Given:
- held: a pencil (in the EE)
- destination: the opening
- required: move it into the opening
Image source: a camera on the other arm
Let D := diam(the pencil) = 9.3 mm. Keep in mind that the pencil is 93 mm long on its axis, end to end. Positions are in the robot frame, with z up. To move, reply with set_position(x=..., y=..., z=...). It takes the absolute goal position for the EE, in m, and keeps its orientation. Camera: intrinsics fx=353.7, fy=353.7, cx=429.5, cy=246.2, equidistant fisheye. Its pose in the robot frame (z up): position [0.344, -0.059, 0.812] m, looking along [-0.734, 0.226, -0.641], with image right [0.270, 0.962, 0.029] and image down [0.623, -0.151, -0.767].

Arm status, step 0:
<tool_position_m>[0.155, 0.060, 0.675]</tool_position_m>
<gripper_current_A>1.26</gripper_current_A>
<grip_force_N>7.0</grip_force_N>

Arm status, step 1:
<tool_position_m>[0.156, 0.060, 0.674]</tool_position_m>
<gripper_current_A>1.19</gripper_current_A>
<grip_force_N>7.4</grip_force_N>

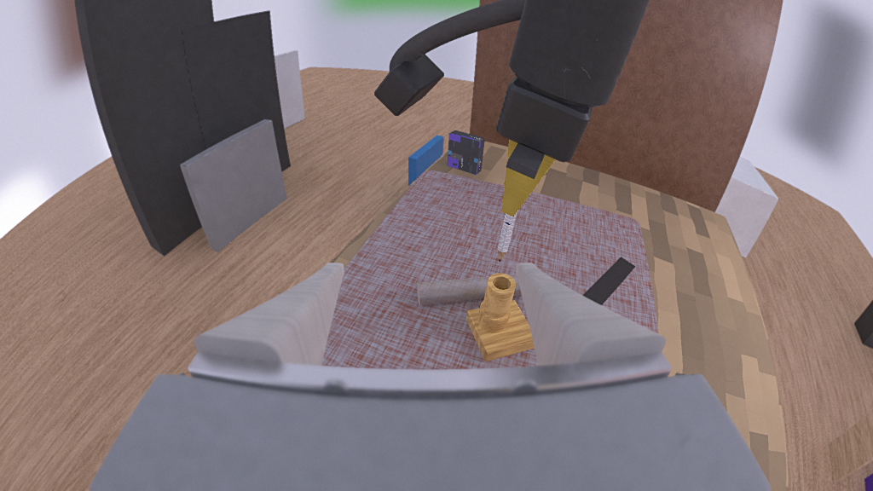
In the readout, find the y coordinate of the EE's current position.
0.060

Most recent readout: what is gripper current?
1.19 A

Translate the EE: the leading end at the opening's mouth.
set_position(x=0.171, y=0.057, z=0.664)
